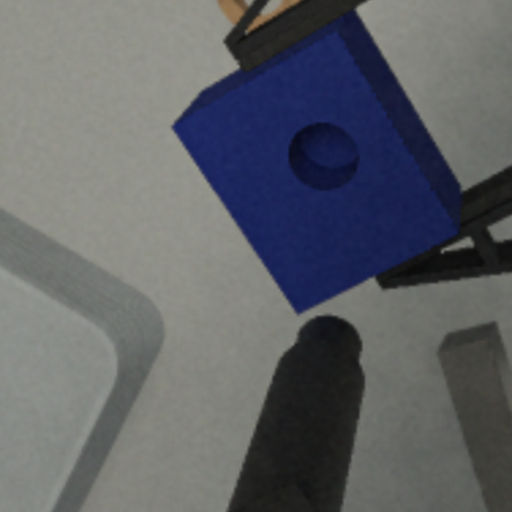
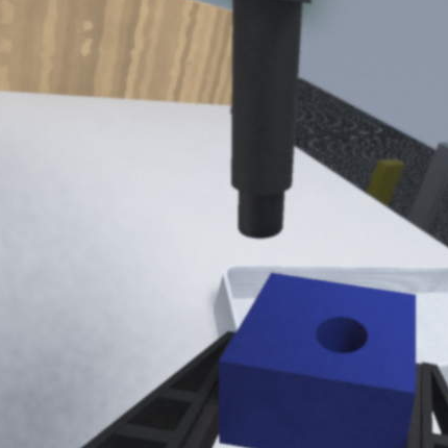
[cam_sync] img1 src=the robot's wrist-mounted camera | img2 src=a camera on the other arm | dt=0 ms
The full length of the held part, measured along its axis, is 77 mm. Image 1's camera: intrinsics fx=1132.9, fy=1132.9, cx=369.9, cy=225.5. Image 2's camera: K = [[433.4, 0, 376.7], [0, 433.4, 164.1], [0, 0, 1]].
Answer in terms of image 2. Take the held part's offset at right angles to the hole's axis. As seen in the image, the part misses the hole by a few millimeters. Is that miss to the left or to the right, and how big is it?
To the left, 14 mm

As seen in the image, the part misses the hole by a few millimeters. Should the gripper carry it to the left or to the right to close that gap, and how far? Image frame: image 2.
To the right, 14 mm

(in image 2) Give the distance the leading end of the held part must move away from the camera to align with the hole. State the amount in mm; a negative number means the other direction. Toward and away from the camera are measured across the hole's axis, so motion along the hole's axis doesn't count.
-11

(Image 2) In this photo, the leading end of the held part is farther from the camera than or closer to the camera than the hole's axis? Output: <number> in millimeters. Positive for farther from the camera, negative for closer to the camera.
11
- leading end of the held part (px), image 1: (329,343)
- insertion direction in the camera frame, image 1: [0.09, -0.38, 0.92]
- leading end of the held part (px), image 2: (260,228)
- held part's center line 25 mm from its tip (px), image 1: (295,471)
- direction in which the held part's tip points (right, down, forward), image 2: [-0.12, 0.94, 0.32]
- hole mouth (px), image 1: (323,156)
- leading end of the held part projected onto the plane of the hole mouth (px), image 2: (258,291)
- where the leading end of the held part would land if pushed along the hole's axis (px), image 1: (342,294)
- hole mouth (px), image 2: (341,334)

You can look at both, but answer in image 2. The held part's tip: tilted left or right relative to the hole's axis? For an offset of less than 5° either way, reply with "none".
none
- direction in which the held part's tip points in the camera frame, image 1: [0.09, -0.38, 0.92]
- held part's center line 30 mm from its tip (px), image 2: (266,45)
